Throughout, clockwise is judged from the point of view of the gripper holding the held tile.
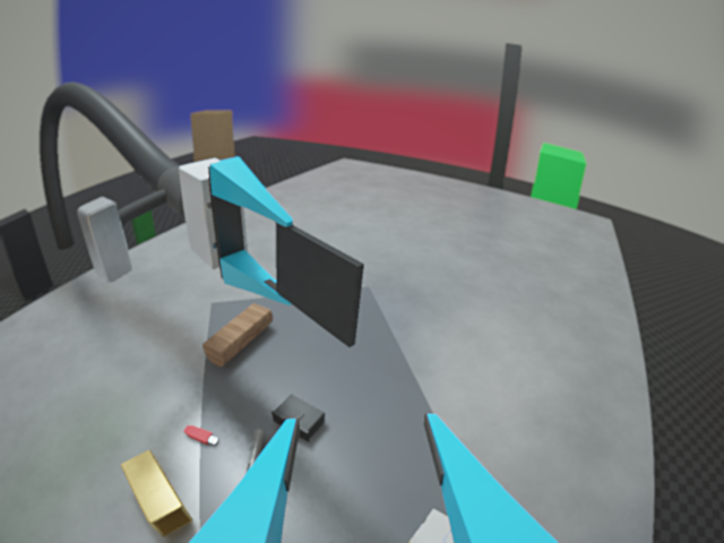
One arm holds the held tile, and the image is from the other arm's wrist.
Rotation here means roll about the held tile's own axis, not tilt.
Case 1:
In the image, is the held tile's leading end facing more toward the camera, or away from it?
toward
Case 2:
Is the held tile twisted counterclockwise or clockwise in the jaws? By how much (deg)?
3° counterclockwise
